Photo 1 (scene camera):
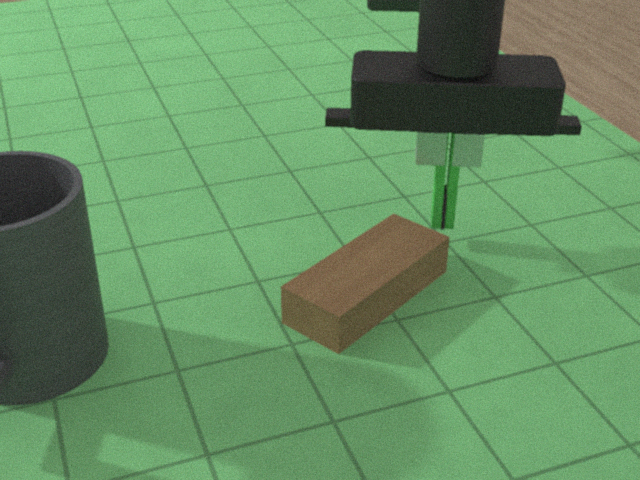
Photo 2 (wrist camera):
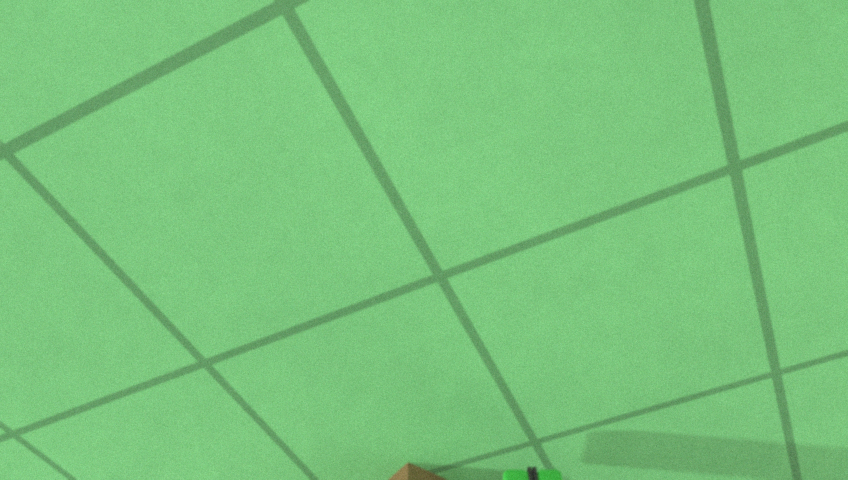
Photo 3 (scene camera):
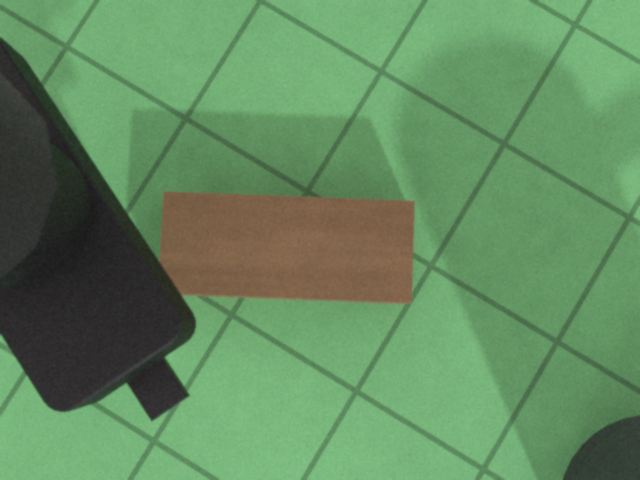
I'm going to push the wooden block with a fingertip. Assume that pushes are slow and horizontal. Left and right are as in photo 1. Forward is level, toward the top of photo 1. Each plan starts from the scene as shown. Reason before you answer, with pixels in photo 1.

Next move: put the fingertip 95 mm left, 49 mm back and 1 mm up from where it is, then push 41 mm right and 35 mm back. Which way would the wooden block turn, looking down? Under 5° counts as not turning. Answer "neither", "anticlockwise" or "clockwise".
Center of mass: (368, 278)
Path: (268, 271) to (349, 313)
Looking along the push, its line passes 30 mm right of the center of mass.
Pushing on the right turns it counterclockwise.
Answer: anticlockwise

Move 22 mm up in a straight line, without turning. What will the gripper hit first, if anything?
Path of the gripper's tip: (441, 224) to (445, 190)
Height above the table: 12 mm to 33 mm
Nothing is in the way.
Answer: Nothing

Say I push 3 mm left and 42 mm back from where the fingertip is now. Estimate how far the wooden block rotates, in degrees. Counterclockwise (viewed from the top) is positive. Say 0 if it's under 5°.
Center of mass: (368, 278)
Path: (441, 224) to (445, 266)
Looking along the push, its line passes 40 mm left of the center of mass.
Pushing on the left turns it clockwise.
Answer: -18

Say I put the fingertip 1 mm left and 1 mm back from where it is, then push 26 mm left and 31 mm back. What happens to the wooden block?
Center of mass: (368, 278)
Path: (439, 224) to (398, 255)
The line of the push goes through the center of mass.
That leaves almost no lever to turn it.
Answer: It slides along with almost no turn.

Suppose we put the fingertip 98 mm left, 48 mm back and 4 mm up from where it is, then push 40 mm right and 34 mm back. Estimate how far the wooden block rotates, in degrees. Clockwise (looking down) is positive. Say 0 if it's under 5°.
Center of mass: (368, 278)
Path: (264, 265) to (342, 306)
Looking along the push, its line passes 31 mm right of the center of mass.
Pushing on the right turns it counterclockwise.
Answer: -32
